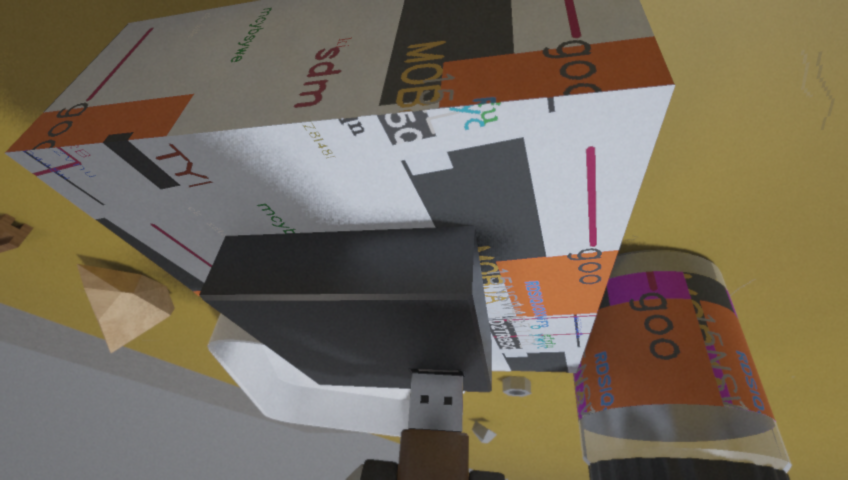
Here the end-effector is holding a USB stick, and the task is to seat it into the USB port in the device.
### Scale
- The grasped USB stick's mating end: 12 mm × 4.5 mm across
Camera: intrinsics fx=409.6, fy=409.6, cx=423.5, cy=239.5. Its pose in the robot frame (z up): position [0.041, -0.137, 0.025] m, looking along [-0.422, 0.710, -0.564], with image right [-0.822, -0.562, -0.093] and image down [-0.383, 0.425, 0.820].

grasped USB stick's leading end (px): (437, 375)
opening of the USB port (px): (437, 372)
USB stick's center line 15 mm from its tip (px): (434, 446)
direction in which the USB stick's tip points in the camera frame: [0.06, -0.89, 0.46]
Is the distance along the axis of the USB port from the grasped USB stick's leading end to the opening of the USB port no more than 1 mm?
yes
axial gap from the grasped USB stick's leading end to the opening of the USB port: 0.6 mm
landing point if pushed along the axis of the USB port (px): (437, 373)
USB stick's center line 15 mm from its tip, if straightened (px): (432, 445)
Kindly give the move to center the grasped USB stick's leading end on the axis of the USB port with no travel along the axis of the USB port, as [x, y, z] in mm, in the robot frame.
[0.1, -0.1, 0.0]
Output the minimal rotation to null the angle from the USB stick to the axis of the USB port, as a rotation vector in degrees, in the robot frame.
[5, 5, 0]
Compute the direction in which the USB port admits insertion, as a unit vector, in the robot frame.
[0.00, 0.00, -1.00]
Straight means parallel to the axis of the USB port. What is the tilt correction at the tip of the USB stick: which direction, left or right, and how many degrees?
Right, 2°
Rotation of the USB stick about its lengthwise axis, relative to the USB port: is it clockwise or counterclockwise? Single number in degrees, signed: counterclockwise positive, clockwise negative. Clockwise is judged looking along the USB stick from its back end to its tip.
-10
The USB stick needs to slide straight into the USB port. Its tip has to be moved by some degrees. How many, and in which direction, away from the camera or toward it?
7 degrees, away from the camera.
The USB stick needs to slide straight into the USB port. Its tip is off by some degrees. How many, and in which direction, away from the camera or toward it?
7 degrees, toward the camera.
